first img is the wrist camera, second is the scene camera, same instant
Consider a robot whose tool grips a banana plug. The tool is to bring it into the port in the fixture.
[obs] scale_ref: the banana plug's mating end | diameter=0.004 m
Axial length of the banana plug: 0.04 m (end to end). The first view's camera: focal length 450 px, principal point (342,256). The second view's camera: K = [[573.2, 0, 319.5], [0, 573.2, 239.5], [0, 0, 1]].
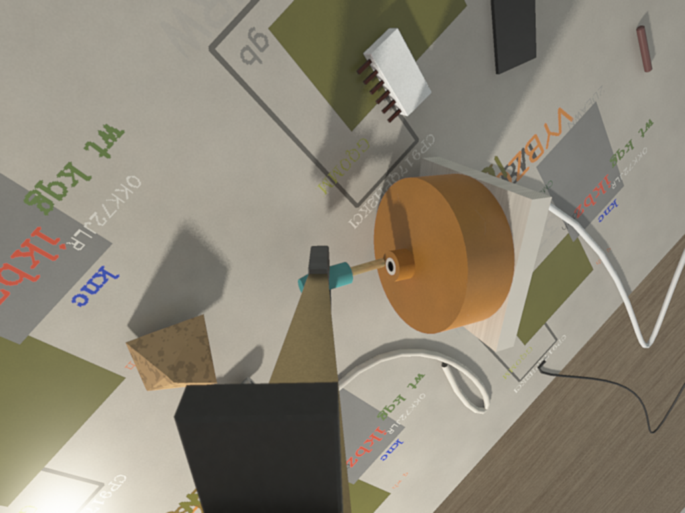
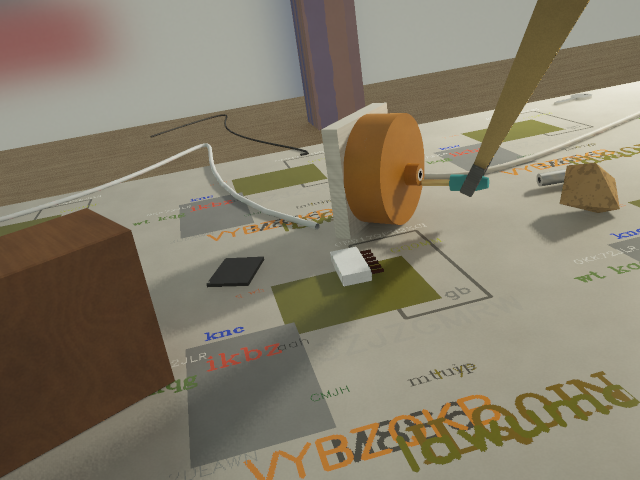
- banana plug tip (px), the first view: (383,262)
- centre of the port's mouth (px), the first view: (390,266)
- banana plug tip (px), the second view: (421,182)
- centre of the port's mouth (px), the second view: (420,174)
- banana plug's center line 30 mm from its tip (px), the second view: (471,182)
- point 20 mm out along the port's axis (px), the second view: (452,175)
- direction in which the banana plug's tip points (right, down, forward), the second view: [-0.90, -0.05, 0.43]
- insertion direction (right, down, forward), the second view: [-0.85, -0.09, 0.51]
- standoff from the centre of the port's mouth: 0.3 mm
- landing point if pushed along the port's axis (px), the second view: (421,182)
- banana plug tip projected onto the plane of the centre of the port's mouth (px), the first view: (384,261)
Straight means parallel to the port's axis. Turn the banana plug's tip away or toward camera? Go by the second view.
away
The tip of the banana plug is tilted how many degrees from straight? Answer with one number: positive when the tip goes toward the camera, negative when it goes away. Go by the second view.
+6°
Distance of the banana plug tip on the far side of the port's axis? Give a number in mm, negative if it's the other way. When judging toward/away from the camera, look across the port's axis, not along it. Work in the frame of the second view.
+1.9
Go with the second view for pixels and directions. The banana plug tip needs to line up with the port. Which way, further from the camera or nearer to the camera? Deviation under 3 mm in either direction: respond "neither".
neither
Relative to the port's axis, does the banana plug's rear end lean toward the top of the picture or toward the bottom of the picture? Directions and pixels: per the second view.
up
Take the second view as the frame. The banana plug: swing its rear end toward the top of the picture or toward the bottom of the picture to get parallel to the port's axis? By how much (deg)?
down, 2°
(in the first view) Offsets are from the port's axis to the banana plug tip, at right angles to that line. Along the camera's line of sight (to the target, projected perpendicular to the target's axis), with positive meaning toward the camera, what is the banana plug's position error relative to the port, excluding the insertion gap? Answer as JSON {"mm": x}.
{"mm": -4.6}
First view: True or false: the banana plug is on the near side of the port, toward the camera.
False
